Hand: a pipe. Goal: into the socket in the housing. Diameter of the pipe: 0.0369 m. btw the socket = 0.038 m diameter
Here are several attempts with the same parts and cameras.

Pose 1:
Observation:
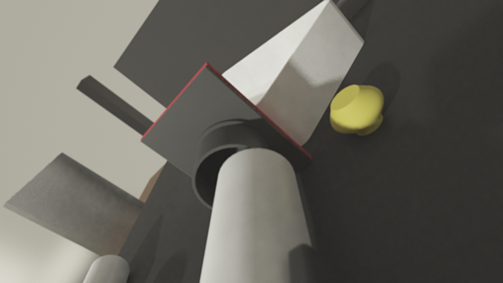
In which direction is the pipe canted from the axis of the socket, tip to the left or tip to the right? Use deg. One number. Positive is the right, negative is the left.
+4
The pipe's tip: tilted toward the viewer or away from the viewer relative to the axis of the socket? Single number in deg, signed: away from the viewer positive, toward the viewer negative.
-3
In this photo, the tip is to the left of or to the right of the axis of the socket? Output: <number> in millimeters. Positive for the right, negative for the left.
+11
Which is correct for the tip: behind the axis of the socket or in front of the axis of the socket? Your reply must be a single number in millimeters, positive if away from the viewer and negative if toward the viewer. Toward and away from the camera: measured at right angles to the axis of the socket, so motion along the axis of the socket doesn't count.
-1

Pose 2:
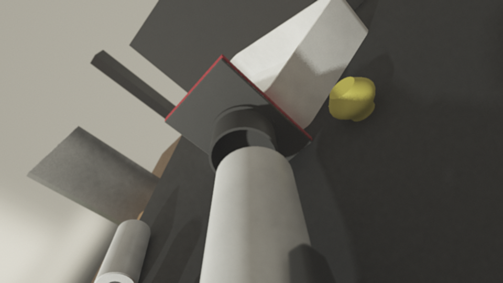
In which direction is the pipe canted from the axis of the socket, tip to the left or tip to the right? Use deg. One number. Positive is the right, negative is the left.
0
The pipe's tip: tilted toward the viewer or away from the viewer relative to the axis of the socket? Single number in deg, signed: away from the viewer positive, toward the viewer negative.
0
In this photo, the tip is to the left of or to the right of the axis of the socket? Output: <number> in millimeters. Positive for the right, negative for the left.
+5
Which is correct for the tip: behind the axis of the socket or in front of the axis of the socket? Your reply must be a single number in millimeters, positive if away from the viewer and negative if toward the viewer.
-7

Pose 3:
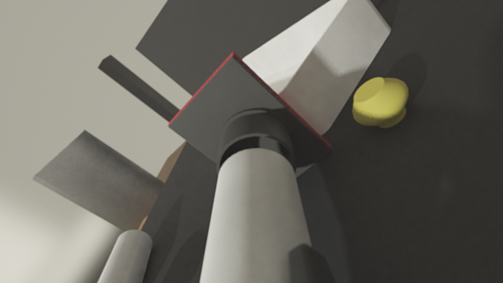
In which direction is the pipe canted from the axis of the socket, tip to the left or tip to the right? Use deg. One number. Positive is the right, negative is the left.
0
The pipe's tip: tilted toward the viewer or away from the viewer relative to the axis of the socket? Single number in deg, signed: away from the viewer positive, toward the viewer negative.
0
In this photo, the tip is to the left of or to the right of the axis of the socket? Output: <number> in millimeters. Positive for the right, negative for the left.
0
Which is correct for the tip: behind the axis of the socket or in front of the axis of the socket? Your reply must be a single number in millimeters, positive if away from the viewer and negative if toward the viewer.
0
